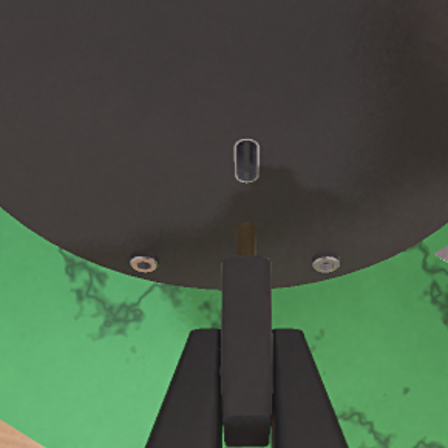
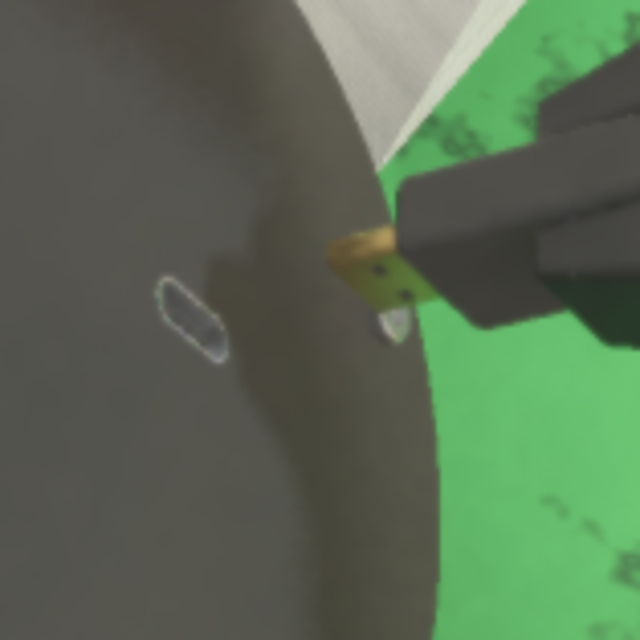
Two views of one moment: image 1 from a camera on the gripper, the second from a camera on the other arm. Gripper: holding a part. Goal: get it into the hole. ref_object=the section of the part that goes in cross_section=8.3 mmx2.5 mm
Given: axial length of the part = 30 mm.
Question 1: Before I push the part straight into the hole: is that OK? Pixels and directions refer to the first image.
Yes. It's lined up and straight, so guide it straight in.
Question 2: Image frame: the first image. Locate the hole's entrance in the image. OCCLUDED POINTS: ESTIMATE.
[246, 161]
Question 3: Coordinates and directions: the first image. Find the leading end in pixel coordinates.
[246, 238]
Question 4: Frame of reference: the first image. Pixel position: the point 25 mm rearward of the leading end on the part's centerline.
[246, 399]
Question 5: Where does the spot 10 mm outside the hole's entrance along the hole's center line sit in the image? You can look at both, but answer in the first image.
[246, 215]
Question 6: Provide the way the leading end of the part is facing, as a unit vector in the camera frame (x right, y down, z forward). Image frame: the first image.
[-0.01, -0.93, 0.38]
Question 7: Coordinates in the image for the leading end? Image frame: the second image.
[353, 278]
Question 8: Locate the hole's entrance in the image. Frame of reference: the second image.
[192, 320]
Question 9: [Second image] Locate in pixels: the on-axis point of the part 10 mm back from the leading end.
[476, 247]
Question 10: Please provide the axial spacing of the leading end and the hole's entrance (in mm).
14.2 mm
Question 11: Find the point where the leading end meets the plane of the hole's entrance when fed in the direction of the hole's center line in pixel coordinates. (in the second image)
[190, 319]
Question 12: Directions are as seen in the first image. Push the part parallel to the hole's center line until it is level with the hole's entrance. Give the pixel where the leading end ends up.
[246, 160]
